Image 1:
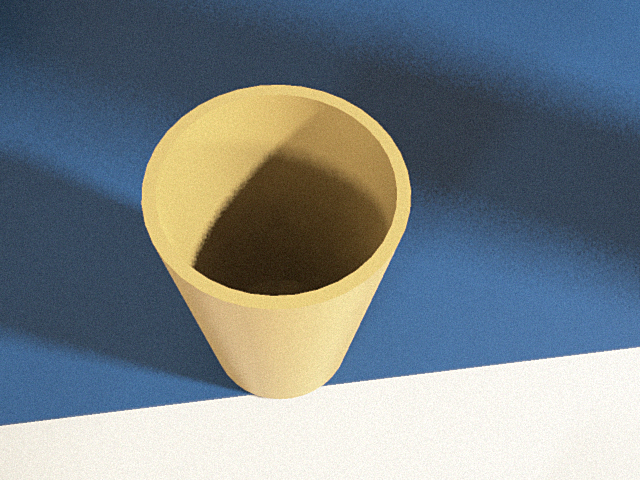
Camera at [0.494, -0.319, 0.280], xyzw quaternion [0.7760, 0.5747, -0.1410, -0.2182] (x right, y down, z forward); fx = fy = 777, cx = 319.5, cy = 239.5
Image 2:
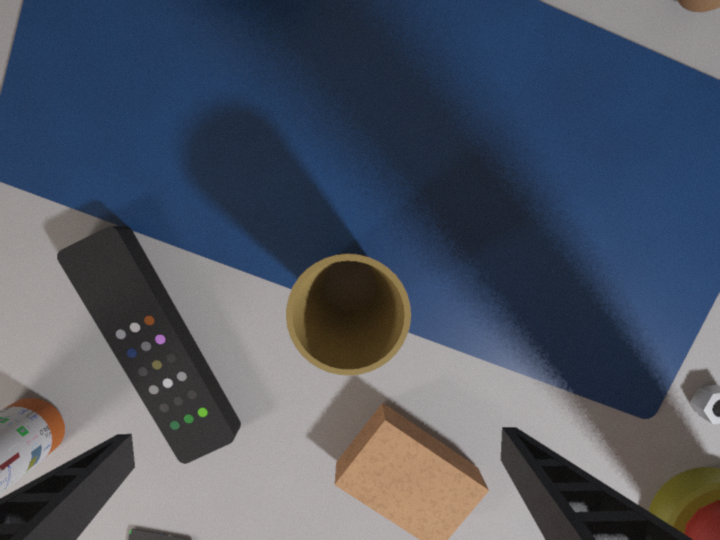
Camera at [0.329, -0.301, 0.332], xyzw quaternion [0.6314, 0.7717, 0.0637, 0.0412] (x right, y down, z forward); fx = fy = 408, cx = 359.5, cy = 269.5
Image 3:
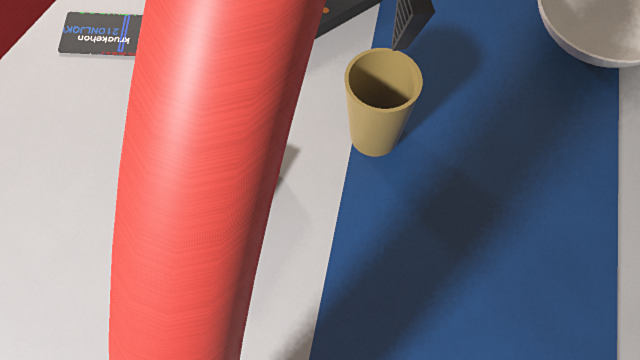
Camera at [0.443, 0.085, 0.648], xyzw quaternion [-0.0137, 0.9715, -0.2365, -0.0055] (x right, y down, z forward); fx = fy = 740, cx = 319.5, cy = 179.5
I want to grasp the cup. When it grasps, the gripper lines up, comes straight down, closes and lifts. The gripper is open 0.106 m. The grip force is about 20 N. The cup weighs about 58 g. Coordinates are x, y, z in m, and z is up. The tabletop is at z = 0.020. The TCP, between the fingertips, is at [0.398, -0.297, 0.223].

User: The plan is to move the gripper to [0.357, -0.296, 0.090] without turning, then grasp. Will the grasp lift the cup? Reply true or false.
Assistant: false
